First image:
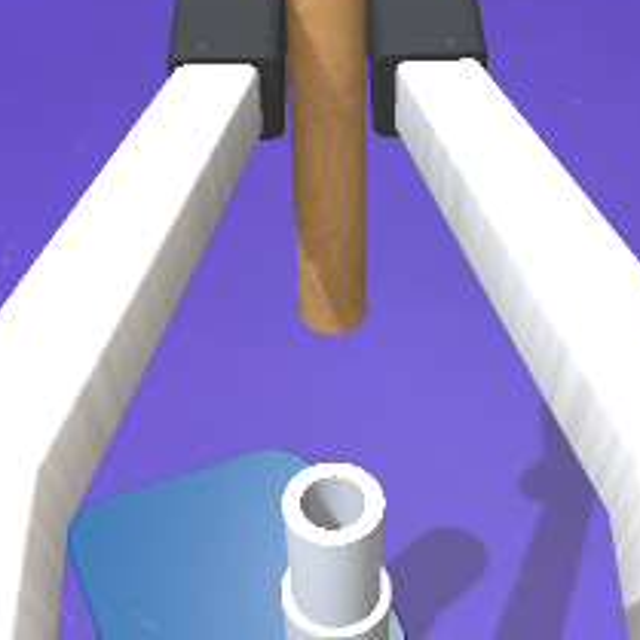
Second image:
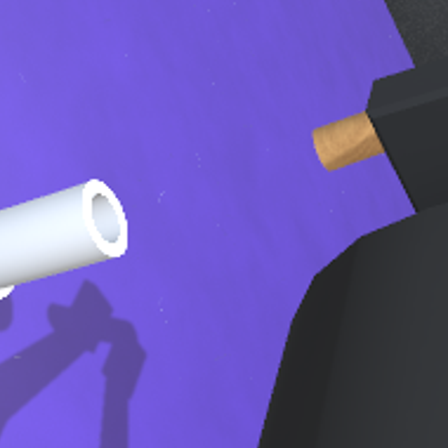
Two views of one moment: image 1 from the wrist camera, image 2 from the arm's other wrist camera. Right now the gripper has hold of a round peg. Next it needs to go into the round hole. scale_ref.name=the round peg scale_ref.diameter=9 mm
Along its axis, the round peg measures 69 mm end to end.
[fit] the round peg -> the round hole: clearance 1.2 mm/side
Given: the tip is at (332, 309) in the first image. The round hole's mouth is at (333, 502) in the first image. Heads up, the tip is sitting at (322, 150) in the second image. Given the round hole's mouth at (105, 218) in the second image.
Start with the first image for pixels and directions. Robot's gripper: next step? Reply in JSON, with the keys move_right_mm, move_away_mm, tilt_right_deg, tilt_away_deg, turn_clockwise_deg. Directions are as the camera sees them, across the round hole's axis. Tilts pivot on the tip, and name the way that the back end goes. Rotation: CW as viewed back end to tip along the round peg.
{"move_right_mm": -0.8, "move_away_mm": 0.0, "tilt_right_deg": 0, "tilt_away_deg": 0, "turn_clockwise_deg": 0}
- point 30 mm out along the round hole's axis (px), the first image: (329, 401)
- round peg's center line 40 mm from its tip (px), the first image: (327, 77)
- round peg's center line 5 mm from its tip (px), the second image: (345, 142)
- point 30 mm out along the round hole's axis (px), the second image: (225, 179)
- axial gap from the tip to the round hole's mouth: 51.4 mm
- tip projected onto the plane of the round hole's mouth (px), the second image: (107, 221)
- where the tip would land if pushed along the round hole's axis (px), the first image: (337, 502)
